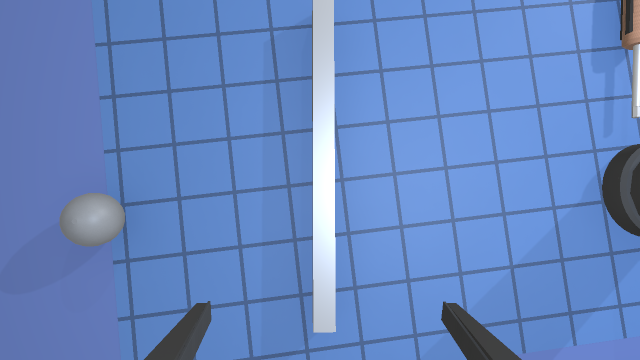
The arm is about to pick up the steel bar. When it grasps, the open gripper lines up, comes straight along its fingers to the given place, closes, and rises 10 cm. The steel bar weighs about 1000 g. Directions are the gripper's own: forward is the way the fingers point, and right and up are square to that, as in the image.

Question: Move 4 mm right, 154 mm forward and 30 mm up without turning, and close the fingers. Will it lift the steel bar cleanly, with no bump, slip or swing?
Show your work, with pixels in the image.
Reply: Open fingertips: (268, 167) and (374, 169)
Their height above the table: 19 mm
Way in: clear.
The fingers overlap it by 8 mm from their tips.
Width at the pads: 17 mm
Once gripped, the pads press on it head-on.
Weight: about 1000 g
Center of mass: (323, 161)
The pads can hold that.
Answer: Yes.

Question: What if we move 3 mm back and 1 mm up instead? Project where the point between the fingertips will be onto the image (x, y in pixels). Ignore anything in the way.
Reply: (329, 311)

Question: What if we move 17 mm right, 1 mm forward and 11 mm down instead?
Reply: (370, 332)
